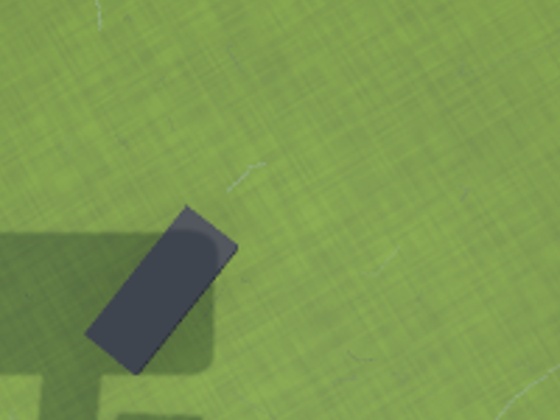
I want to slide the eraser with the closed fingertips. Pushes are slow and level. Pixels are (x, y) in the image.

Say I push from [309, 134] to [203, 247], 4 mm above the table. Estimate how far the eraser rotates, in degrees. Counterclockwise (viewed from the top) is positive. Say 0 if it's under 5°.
0
